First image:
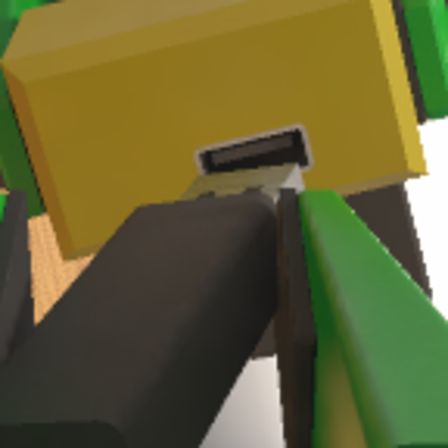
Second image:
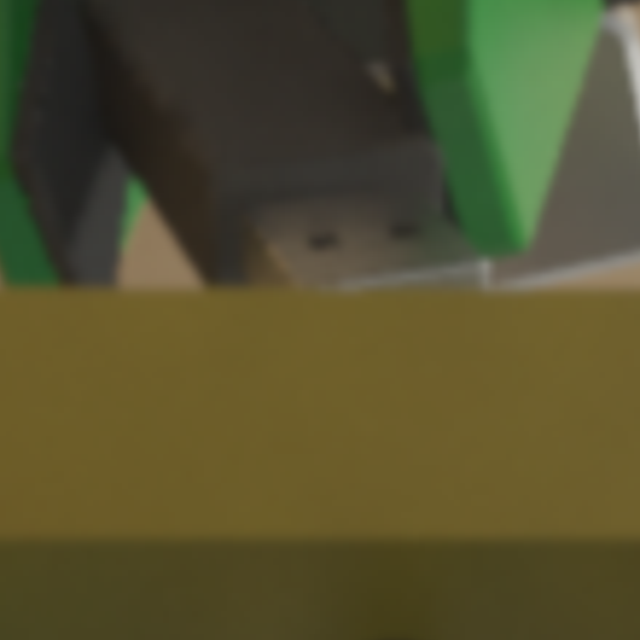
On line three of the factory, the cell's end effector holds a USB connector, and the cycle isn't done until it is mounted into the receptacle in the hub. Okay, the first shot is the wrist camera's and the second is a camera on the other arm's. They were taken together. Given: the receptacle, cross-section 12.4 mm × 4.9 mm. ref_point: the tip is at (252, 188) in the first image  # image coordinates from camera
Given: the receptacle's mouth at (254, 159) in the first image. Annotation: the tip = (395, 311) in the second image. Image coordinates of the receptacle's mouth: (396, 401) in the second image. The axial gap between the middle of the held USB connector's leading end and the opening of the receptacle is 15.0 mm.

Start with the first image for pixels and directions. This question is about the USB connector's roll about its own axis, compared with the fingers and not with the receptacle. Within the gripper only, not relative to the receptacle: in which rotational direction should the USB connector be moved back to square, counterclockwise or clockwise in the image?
Clockwise

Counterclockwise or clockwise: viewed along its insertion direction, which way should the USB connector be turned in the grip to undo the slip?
It should be turned clockwise in the grip.

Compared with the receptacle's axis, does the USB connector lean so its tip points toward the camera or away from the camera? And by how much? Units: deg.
3° toward

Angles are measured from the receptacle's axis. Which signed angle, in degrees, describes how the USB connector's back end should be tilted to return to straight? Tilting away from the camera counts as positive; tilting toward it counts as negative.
-3°

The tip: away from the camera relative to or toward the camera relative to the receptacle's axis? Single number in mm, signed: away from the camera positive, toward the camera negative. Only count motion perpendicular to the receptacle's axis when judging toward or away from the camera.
-2.8

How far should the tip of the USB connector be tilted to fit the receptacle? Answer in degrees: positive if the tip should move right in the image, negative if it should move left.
-21°

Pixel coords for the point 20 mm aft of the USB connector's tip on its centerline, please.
(185, 283)

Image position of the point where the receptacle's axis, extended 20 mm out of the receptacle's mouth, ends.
(261, 232)

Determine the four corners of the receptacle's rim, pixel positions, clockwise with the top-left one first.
(198, 152), (300, 128), (309, 165), (208, 189)

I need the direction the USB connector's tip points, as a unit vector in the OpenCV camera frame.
[0.35, -0.35, 0.87]

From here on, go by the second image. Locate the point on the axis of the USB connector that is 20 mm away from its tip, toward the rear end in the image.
(289, 175)

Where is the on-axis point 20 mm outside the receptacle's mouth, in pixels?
(398, 229)

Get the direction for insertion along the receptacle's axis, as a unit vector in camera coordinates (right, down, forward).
[0.00, 0.40, -0.92]

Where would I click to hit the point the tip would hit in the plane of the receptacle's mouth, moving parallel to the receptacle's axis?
(394, 447)

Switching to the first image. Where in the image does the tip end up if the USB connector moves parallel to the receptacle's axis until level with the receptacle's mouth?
(247, 137)

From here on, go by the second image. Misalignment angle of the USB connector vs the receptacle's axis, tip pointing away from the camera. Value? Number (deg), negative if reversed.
-1

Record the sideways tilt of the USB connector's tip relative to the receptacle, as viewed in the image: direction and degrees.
Right, 21°

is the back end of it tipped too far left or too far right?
left
